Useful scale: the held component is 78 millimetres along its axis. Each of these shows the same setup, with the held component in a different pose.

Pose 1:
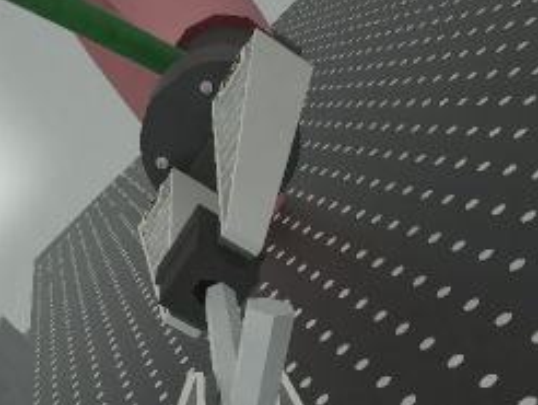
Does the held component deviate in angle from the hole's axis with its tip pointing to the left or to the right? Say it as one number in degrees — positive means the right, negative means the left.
-4

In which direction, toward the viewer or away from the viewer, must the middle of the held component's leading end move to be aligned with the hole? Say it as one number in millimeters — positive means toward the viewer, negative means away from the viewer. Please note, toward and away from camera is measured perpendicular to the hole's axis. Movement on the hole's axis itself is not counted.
-5.2
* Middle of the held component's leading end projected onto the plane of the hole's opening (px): (220, 276)

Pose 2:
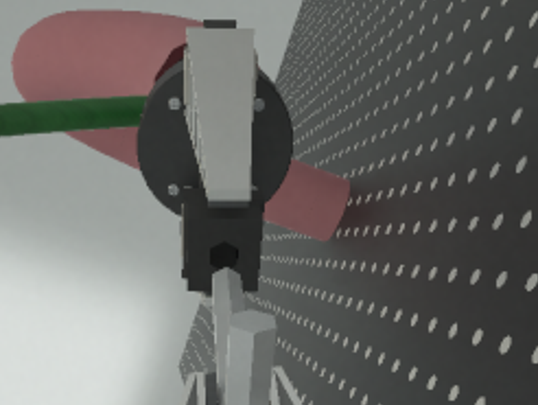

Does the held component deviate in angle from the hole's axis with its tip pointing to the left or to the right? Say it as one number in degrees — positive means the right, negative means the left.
0

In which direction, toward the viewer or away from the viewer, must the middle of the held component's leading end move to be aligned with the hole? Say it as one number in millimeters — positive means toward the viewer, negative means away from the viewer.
-0.2
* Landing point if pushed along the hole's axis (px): (223, 255)
